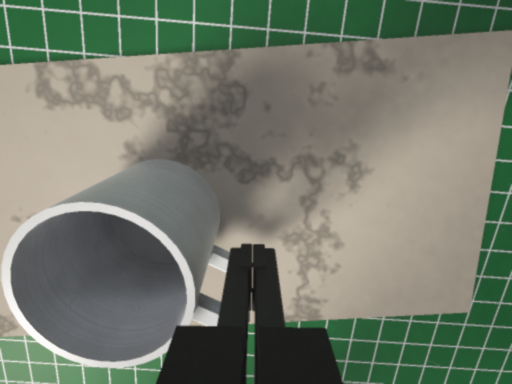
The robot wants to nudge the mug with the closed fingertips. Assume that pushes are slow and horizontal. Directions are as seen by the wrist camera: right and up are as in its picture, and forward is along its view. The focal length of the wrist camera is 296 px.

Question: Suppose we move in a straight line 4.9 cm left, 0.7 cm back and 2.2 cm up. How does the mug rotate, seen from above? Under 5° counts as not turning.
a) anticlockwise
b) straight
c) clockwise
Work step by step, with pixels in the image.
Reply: The push goes from (252, 264) to (148, 221).
In the image, it goes mostly left.
The center of mass is at (154, 242). Projected to the push's height, it's at (136, 267).
The push's line passes above the center of mass.
Pushing left, above the center of mass, turns it counterclockwise.
Answer: a
